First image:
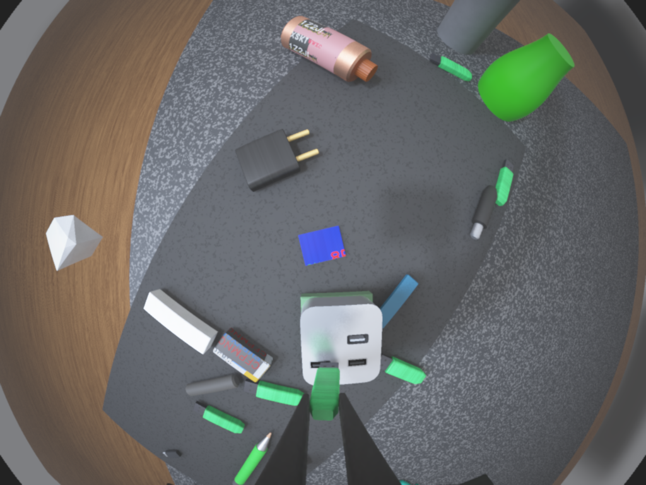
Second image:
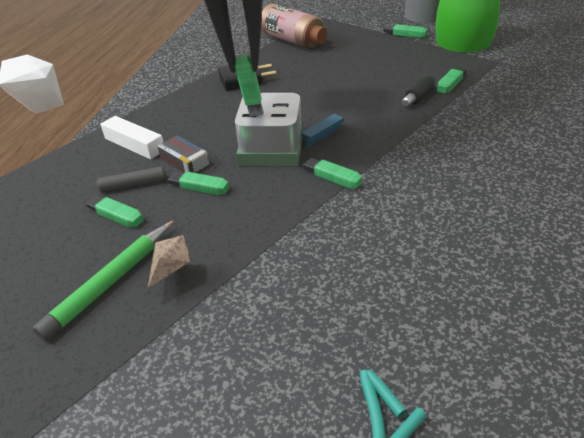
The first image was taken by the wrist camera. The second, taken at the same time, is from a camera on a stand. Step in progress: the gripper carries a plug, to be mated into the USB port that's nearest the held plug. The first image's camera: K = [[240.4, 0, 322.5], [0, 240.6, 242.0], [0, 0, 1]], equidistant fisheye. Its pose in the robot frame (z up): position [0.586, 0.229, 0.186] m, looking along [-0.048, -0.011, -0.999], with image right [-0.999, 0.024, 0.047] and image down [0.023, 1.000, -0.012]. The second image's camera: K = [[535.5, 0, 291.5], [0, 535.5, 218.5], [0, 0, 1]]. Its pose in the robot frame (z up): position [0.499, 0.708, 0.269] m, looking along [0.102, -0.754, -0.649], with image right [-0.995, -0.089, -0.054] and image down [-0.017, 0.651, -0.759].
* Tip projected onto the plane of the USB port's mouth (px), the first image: [329, 364]
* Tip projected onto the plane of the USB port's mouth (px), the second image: [256, 115]
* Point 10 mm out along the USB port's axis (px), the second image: [248, 105]
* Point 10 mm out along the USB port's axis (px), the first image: [320, 372]
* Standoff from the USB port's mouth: 0.9 mm
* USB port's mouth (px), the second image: [249, 115]

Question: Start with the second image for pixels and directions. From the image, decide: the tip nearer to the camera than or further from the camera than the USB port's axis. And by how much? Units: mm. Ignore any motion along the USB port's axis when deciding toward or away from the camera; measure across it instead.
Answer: 1.4 mm nearer
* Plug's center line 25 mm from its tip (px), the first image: [326, 385]

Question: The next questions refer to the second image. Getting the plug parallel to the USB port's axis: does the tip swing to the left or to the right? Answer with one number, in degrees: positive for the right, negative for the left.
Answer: -7

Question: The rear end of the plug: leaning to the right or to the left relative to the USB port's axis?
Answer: Left
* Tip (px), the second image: [256, 114]
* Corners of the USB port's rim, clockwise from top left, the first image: [310, 361], [329, 361], [329, 367], [310, 368]
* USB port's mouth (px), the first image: [319, 364]
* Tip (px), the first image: [329, 365]
